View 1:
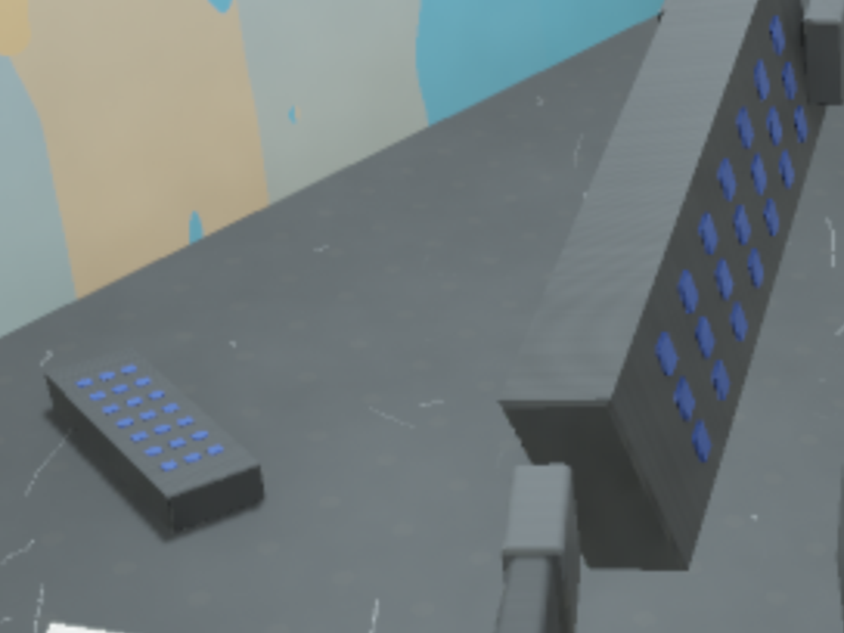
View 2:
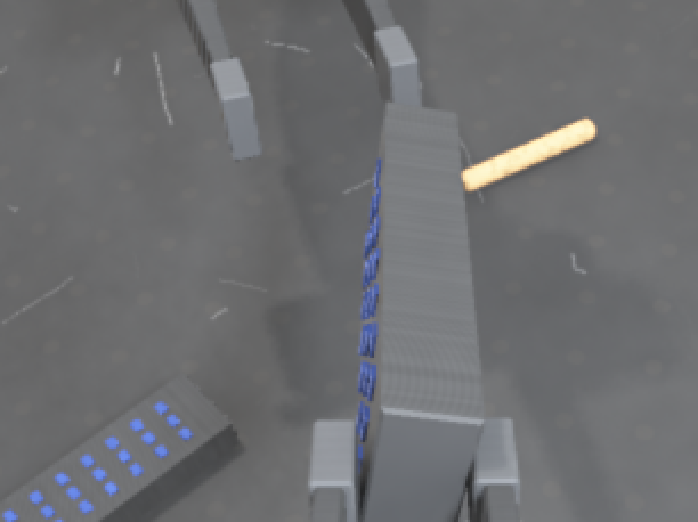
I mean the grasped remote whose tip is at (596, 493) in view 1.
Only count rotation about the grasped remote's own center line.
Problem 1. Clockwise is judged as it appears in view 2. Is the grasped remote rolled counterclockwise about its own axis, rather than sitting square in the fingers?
no
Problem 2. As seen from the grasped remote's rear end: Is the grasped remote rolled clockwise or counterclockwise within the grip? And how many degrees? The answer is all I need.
clockwise, 10.0°
